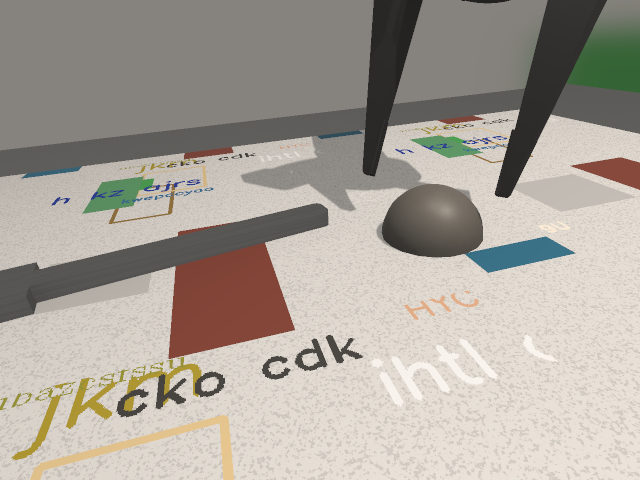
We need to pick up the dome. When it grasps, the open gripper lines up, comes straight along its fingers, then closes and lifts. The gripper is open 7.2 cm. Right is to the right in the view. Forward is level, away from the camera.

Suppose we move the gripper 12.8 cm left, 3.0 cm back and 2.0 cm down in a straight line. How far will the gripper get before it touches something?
About 2.1 cm
